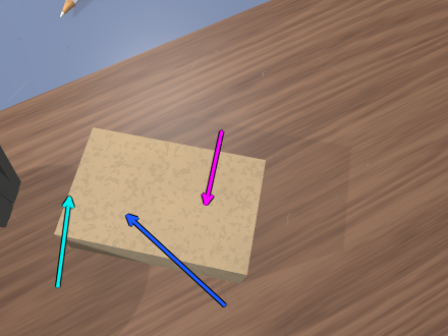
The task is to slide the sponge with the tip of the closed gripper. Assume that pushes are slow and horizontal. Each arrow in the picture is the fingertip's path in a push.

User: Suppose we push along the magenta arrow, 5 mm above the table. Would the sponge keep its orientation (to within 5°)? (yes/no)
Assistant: no
